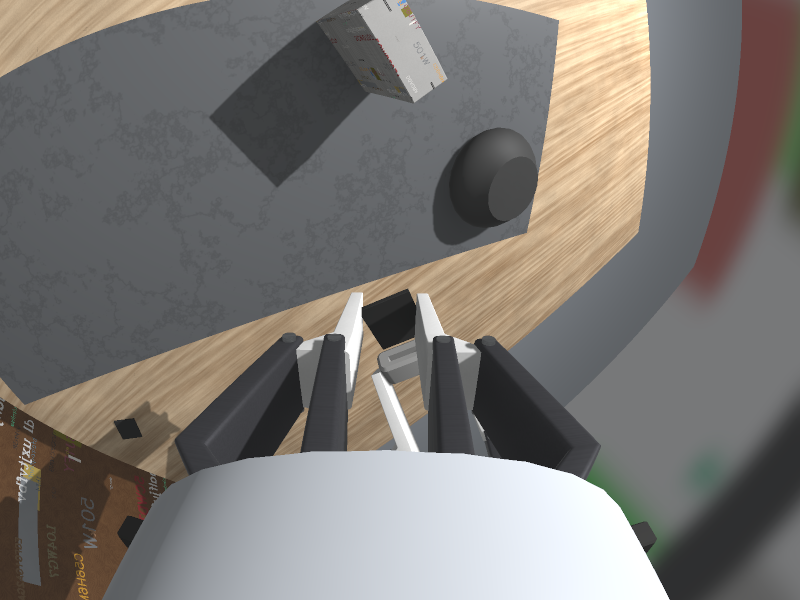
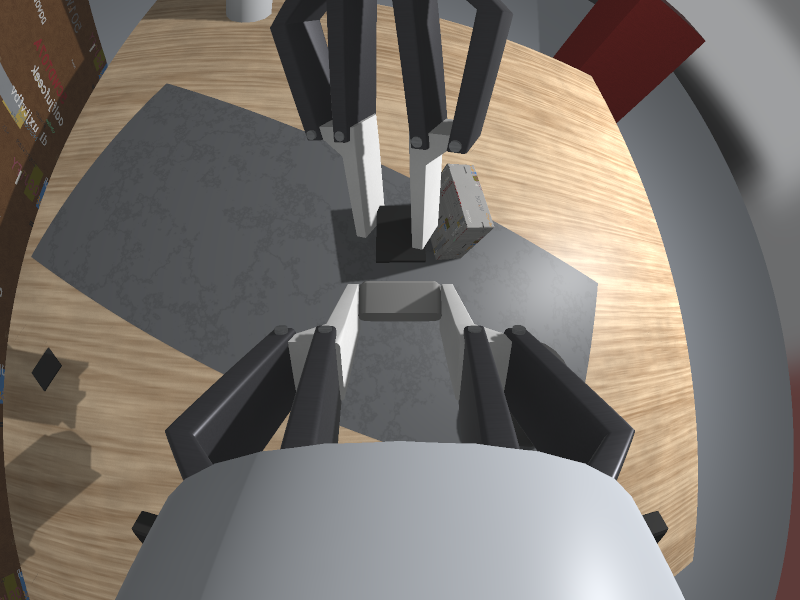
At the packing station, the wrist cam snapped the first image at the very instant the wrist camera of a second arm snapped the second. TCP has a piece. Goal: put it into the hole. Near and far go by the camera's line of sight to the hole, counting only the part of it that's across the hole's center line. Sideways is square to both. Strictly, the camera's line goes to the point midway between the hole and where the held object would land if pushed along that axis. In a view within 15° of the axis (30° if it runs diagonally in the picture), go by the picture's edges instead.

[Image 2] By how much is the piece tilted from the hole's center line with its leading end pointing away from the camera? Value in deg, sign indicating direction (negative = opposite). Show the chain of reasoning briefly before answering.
Leading end at (400, 261)
30 mm back along its center line: (400, 209)
If it were straight, that would be at (400, 209)
The difference has a component of 0.0 px further from the camera
At about 1.05 px/mm, that's 0.0 / 1.05 = 0.0 mm
Its back end leans asin(0.0 / 30) = 0° that way
So: 0

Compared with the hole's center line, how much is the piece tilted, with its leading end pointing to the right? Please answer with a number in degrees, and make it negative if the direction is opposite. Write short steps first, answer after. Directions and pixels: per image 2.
Leading end at (400, 261)
30 mm back along its center line: (400, 209)
If it were straight, that would be at (400, 209)
The difference has a component of 0.5 px to the left
At about 1.94 px/mm, that's 0.5 / 1.94 = 0.3 mm
Its back end leans asin(0.3 / 30) = 1° that way, so its leading end points to the right
So: +1

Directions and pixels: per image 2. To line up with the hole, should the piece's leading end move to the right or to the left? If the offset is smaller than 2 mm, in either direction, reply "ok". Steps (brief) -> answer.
Leading end at (400, 261), hole at (400, 284)
Gap along the axis ≈ 11.3 mm
Pushed straight in, it lands at (400, 283)
Its miss has a component of 0.1 px to the right
Scale that way ≈ 2.13 px/mm
Offset = 0.1 / 2.13 = 0.0 mm
So: ok

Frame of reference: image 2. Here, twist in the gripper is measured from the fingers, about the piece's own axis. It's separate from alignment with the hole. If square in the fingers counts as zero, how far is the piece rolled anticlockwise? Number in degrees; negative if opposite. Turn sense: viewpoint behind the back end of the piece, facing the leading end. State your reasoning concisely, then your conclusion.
Across its leading end, its midline runs from (375, 262) to (425, 261)
Square in the fingers, that would run from (376, 264) to (425, 259)
So it's rolled about 13° anticlockwise
So: +13

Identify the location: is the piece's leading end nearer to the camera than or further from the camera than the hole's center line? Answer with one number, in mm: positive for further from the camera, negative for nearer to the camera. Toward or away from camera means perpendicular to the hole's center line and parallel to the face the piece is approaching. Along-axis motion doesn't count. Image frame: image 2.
-0.5

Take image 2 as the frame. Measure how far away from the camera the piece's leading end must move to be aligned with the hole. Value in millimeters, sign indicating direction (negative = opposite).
+0.5
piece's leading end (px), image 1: (404, 339)
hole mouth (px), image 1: (410, 350)
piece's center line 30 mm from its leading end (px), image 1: (384, 302)
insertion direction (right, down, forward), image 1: [0.30, 0.63, 0.72]
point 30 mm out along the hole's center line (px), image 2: (400, 228)
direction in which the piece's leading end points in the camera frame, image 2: [0.01, 0.95, -0.32]
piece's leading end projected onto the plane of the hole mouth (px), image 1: (411, 351)
